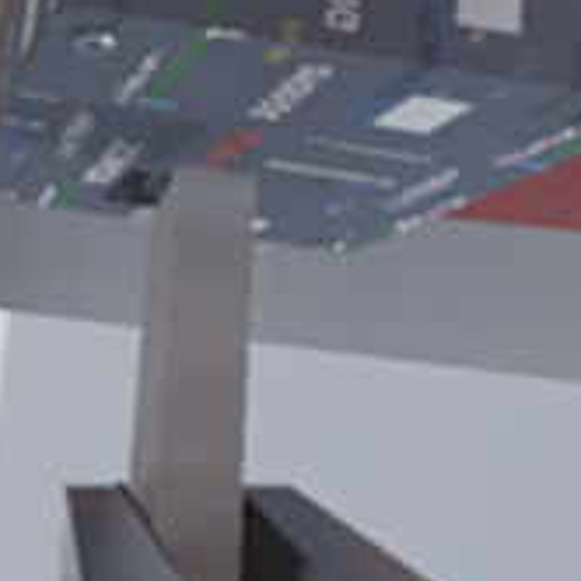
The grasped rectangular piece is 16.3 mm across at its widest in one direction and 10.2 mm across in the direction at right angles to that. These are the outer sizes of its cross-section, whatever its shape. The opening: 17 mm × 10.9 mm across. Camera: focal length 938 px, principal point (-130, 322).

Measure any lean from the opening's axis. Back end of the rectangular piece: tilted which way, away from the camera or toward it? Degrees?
Toward the camera, 9.5°
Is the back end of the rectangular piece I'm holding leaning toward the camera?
Yes.
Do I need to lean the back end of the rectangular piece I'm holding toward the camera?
No.
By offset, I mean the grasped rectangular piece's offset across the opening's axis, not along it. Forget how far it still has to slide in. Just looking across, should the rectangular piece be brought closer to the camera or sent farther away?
farther away
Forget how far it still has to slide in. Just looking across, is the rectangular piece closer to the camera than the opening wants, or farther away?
closer
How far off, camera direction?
19.7 mm too close to the camera.
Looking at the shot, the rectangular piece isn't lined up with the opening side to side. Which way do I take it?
Left
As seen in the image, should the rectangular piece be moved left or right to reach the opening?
Left
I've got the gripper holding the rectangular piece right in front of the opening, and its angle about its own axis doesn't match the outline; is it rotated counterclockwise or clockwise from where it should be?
It's rotated 6.5° counterclockwise from where it should be.
